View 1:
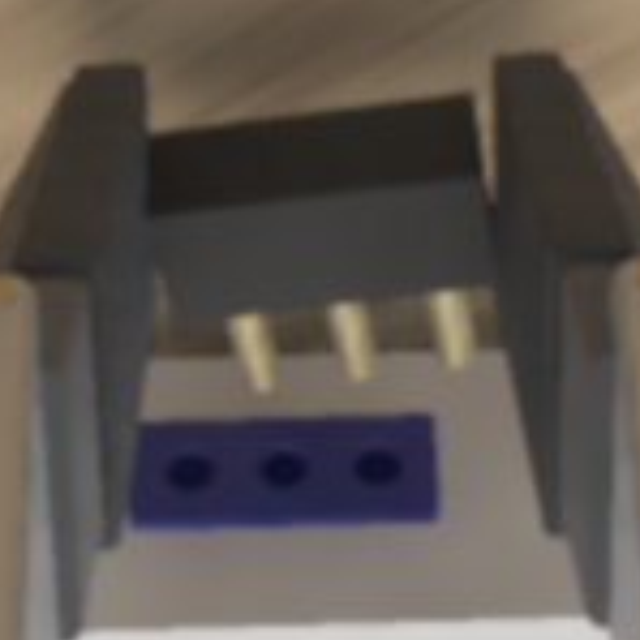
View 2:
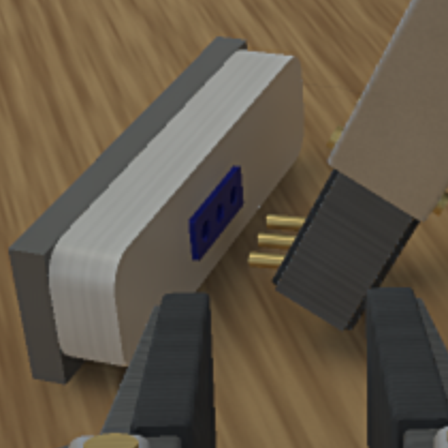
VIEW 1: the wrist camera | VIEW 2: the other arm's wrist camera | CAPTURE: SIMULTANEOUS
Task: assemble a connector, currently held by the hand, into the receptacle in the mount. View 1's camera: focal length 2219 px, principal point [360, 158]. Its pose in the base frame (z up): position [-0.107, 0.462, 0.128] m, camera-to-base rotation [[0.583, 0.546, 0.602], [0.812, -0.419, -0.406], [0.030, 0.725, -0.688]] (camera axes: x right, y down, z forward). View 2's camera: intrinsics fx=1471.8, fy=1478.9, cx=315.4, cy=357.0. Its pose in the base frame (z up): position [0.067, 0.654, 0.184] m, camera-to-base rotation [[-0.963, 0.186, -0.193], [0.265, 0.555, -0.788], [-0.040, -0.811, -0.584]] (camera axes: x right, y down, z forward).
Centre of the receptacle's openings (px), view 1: [283, 465]
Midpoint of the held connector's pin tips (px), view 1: [359, 364]
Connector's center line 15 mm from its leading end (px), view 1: [330, 242]
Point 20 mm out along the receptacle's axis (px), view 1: [276, 316]
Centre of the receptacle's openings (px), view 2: [220, 212]
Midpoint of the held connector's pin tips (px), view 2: [259, 239]
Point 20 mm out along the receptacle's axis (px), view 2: [303, 225]
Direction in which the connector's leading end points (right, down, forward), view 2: [-0.98, -0.10, 0.18]
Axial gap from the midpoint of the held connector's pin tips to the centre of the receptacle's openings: 12.0 mm
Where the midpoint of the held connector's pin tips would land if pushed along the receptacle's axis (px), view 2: [209, 232]
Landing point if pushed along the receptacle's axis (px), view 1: [359, 451]
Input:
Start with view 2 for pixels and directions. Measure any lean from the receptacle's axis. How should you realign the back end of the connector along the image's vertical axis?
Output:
Tilt it down
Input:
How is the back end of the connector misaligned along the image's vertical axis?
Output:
Tilted up
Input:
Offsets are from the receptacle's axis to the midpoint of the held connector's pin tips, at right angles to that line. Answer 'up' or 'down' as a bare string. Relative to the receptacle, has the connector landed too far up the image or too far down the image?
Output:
down
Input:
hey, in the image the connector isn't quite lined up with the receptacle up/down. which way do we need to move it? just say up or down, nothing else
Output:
up
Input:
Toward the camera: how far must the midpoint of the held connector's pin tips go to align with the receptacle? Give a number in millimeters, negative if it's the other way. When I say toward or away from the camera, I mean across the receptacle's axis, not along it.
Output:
-4.8
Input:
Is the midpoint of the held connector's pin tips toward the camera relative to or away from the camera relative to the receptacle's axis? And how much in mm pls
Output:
4.8 mm toward
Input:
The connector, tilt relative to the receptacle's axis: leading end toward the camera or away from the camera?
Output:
Toward
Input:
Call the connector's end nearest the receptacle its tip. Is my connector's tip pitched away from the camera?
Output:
No.
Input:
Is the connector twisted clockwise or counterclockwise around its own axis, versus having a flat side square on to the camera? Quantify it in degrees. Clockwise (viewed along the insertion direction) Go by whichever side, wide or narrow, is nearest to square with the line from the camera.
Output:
32 degrees counterclockwise
